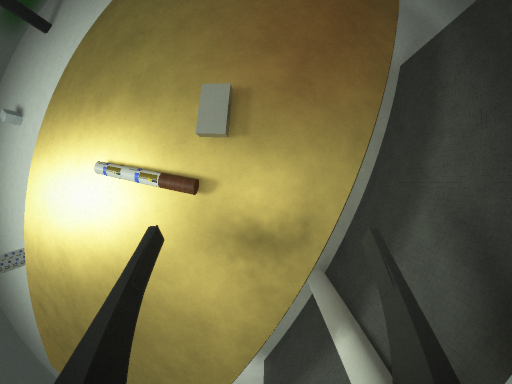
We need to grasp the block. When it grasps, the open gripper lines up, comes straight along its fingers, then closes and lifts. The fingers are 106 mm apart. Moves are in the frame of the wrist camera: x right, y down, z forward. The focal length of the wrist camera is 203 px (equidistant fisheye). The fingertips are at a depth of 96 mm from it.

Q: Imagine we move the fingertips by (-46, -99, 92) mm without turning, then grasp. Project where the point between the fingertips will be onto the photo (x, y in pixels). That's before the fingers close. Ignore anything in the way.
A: (212, 113)

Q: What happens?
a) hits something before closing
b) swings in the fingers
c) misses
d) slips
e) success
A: e

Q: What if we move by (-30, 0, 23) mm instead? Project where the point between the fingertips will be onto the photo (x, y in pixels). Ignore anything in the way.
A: (211, 228)

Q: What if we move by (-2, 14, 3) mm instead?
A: (257, 263)
